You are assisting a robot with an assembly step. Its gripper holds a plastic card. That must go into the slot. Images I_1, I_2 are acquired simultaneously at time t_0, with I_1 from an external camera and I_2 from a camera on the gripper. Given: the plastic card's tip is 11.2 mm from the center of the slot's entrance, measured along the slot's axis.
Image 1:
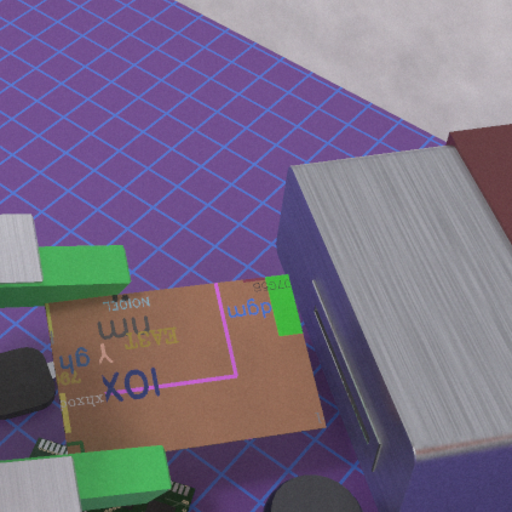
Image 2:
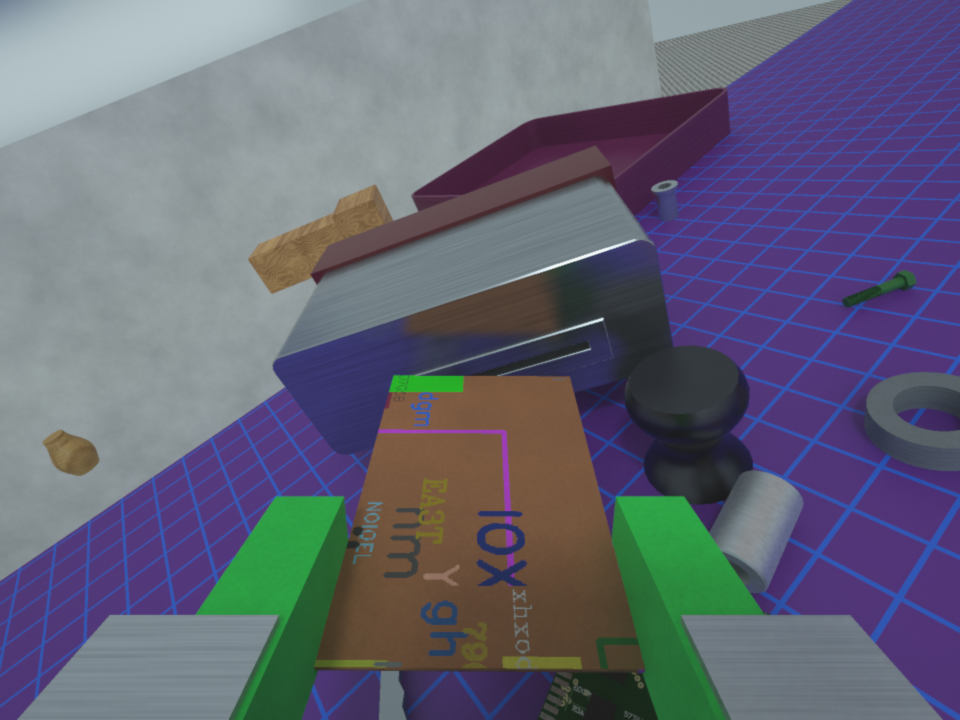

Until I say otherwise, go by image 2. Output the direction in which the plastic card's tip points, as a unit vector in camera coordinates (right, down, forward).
[0.01, -0.53, 0.85]
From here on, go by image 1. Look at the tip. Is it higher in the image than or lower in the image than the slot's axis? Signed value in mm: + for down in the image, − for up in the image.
-9.2
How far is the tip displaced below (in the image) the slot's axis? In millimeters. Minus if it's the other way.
-9.2
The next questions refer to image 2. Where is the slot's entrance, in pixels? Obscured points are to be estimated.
[505, 369]
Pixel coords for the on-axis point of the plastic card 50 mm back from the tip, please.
[480, 501]
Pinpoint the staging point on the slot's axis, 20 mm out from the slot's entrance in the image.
[508, 409]
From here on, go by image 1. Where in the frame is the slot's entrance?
[340, 371]
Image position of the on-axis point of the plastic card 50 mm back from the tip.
[164, 368]
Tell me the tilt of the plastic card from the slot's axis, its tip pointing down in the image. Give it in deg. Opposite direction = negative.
1
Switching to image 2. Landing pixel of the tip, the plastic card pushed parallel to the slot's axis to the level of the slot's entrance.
[481, 356]
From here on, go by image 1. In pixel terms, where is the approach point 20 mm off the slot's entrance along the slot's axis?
[284, 380]
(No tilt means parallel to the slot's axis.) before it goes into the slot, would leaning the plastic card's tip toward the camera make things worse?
no
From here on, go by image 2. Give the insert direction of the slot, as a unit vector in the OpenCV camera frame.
[0.00, -0.58, 0.82]
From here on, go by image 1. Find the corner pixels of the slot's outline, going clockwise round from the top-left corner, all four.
[315, 305], [369, 438], [367, 444], [313, 310]
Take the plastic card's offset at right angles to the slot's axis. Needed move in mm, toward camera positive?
-3.2 mm
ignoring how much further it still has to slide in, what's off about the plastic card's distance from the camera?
it's too close
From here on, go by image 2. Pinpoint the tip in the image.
[481, 376]
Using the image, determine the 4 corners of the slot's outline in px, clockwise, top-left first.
[426, 388], [588, 341], [590, 348], [429, 395]
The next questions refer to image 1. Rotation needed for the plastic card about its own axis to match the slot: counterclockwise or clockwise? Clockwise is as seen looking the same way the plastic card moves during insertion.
counterclockwise
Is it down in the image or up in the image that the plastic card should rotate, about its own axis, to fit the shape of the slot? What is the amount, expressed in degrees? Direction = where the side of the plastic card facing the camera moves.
up, 20 deg
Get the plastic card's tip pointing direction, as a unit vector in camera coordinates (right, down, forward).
[0.97, -0.09, 0.22]
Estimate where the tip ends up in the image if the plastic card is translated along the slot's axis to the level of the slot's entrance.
[338, 344]
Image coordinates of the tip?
[306, 349]
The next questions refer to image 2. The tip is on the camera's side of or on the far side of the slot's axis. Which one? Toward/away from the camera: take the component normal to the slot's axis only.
camera's side
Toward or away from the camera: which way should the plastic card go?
Away from the camera
